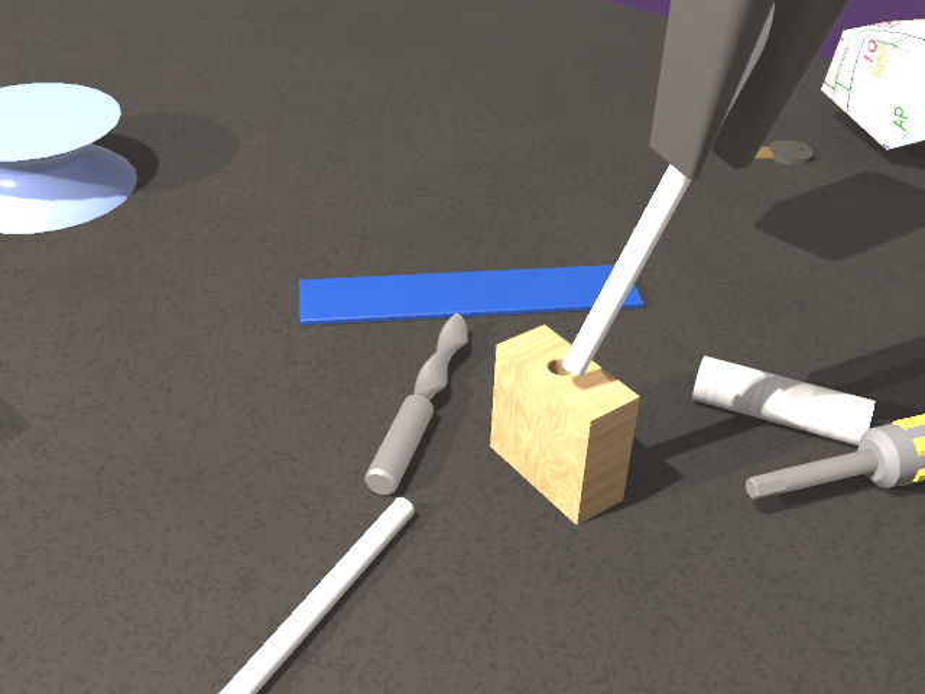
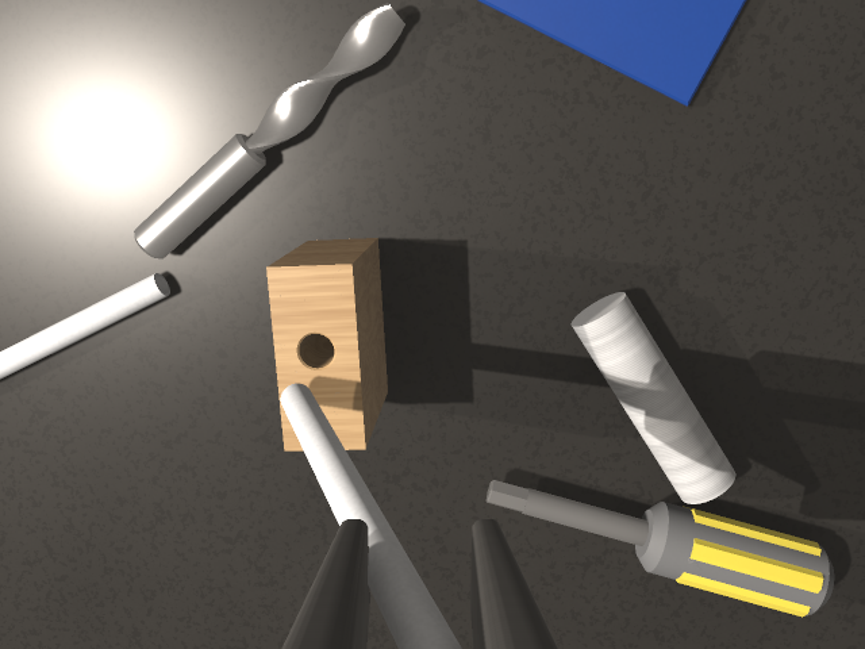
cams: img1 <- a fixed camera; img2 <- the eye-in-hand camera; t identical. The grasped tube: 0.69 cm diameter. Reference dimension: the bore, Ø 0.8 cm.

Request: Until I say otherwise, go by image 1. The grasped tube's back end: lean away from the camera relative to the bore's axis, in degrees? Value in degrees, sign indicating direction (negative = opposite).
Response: 14
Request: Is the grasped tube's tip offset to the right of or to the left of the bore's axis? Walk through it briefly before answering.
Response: Tip at (573, 368), bore at (561, 366)
Gap along the axis ≈ 6.3 mm
Pushed straight in, it lands at (571, 386)
Its miss has a component of 11.6 px to the right
Scale that way ≈ 3.44 px/mm
Offset = 11.6 / 3.44 = 3.4 mm
Answer: right
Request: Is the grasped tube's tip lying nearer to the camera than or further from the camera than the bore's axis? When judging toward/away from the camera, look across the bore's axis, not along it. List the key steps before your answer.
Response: Image 1: tip at (573, 368), bore at (561, 366)
Image 2: tip at (296, 398), bore at (316, 351)
Let g be the gap along the axis, d the offset away from image 1's camera, and s the offset to the right in image 1
s ≈ 3.4 mm
In image 1 it looks -0.4 mm out along the axis: 0.79 g + 0.61 d = -0.4
In image 2 it looks 10.7 mm out along the axis: 0.34 g - 0.94 d + 0.07 s = 10.7
Solving: g = 6.3 mm, d = -8.8 mm
Answer: nearer
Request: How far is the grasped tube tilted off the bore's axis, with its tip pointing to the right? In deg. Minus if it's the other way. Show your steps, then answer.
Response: Tip at (573, 368)
50 mm back along its center line: (656, 216)
If it were straight, that would be at (590, 216)
The difference has a component of 66.8 px to the right
At about 3.84 px/mm, that's 66.8 / 3.84 = 17.4 mm
Its back end leans asin(17.4 / 50) = 20° that way, so its tip points to the left
Answer: -20
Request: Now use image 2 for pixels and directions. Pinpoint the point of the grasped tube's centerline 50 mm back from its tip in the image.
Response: (356, 511)
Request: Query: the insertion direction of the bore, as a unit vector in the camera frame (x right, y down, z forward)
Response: [0.08, -0.24, 0.97]
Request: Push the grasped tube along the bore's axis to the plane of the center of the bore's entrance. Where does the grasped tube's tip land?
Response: (302, 389)
